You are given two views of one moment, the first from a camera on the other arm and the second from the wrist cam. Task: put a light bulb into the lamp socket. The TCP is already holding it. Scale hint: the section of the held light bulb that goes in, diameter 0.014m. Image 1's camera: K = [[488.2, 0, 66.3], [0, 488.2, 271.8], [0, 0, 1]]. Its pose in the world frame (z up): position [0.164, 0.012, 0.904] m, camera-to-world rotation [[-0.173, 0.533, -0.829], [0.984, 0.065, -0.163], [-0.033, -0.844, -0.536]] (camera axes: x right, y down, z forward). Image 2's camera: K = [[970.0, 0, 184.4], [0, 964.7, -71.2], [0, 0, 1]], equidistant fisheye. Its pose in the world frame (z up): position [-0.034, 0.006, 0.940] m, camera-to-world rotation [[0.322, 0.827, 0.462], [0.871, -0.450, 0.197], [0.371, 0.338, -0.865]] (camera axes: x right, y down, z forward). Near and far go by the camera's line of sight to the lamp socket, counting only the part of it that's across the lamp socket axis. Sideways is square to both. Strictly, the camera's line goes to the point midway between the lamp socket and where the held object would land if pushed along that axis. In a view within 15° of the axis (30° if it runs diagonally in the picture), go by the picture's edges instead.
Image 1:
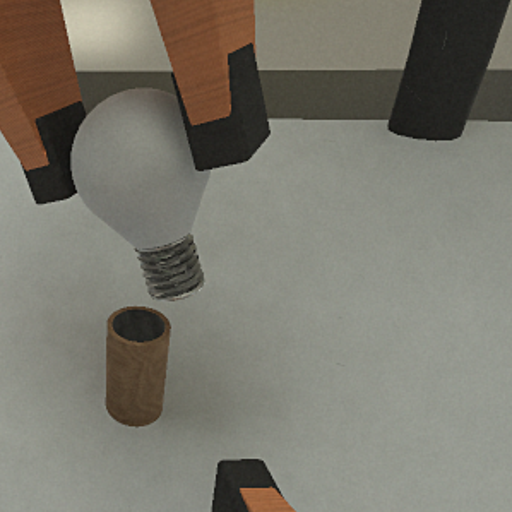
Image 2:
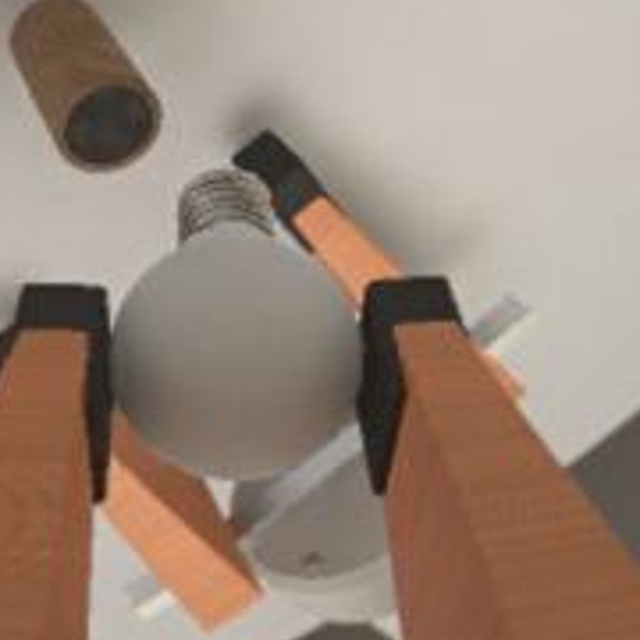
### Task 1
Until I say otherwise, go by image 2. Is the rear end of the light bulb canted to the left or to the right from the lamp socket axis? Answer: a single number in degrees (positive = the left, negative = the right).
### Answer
18

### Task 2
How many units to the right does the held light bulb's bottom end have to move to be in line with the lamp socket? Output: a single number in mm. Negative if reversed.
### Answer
-8

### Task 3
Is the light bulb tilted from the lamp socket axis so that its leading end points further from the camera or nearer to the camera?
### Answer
Further

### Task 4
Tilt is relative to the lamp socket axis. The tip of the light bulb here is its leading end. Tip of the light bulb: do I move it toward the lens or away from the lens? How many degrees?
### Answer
Toward the lens, 11°

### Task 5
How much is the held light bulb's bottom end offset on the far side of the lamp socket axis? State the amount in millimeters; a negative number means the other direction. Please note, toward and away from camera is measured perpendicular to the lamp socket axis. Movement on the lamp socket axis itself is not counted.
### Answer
9

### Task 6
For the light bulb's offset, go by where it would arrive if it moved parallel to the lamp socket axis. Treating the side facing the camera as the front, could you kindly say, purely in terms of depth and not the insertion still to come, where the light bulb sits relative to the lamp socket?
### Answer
Behind it
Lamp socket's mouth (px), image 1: (138, 324)
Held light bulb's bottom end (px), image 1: (177, 288)
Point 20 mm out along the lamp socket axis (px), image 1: (142, 263)
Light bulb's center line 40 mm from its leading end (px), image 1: (129, 125)
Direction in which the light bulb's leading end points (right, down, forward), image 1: [0.33, 0.89, 0.32]
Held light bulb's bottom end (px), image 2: (224, 204)
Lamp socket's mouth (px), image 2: (109, 126)
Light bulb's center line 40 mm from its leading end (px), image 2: (239, 407)
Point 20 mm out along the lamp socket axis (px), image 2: (153, 198)
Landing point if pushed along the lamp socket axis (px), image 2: (177, 138)
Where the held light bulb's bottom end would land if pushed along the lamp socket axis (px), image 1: (170, 348)

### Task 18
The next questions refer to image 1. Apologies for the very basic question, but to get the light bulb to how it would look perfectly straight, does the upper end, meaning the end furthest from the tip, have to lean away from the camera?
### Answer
No

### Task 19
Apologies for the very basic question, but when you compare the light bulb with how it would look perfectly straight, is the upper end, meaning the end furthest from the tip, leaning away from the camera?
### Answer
Yes
